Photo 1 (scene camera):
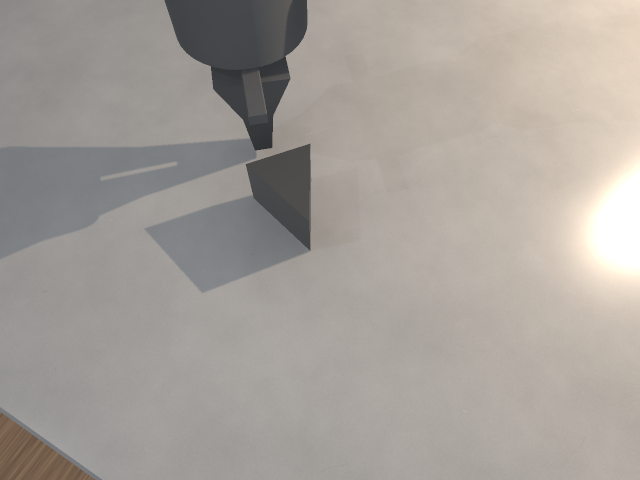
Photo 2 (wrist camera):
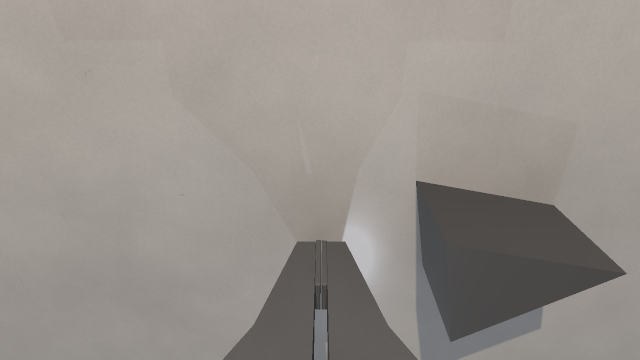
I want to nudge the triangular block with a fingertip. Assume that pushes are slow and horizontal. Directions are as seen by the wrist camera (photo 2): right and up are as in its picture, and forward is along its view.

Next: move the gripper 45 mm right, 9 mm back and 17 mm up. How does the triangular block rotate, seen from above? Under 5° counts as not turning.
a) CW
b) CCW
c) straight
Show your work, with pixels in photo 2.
The push goes from (321, 251) to (457, 207).
In photo 2, it goes mostly right.
The center of mass is at (481, 249). Projected to the push's height, it's at (468, 228).
The push's line passes above the center of mass.
Pushing right, above the center of mass, turns it clockwise.
Answer: a
